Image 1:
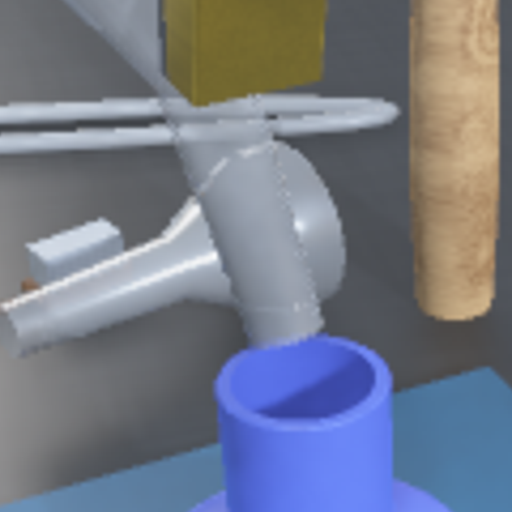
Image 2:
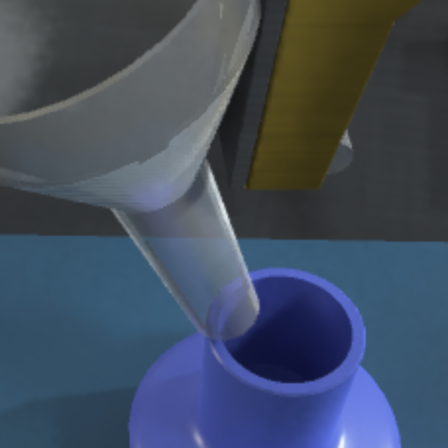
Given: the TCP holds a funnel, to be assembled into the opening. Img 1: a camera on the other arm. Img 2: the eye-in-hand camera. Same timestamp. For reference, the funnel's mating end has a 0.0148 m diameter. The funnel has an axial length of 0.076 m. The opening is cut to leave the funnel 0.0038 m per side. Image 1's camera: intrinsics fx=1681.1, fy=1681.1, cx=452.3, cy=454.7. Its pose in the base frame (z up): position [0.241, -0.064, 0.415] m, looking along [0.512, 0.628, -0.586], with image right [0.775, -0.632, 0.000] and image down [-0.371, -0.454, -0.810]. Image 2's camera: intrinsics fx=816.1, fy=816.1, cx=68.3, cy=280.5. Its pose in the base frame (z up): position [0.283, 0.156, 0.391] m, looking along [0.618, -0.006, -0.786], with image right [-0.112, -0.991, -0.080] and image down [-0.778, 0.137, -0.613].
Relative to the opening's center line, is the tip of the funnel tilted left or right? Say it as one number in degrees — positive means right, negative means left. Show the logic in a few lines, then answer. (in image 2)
Tip at (224, 309)
50 mm back along its center line: (129, 130)
If it were straight, that would be at (252, 75)
The difference has a component of 109.0 px left
At about 7.98 px/mm, that's 109.0 / 7.98 = 13.7 mm
Its back end leans asin(13.7 / 50) = 16° that way, so its tip points right
=> +16
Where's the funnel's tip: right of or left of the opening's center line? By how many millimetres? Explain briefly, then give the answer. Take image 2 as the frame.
Tip at (224, 309), opening at (284, 327)
Gap along the axis ≈ 2.1 mm
Pushed straight in, it lands at (223, 316)
Its miss has a component of 62.0 px left
Scale that way ≈ 5.9 px/mm
Offset = 62.0 / 5.9 = 10.5 mm
=> 10.5 mm left
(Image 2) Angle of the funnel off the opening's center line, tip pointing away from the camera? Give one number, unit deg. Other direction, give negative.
+11
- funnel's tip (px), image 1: (287, 333)
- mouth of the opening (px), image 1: (303, 379)
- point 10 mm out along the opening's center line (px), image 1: (299, 323)
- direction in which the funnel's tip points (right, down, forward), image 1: [0.26, 0.88, 0.39]
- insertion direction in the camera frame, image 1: [0.00, 0.81, 0.59]
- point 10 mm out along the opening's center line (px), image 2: (292, 292)
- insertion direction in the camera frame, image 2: [0.08, 0.61, 0.79]
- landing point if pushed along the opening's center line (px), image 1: (288, 344)
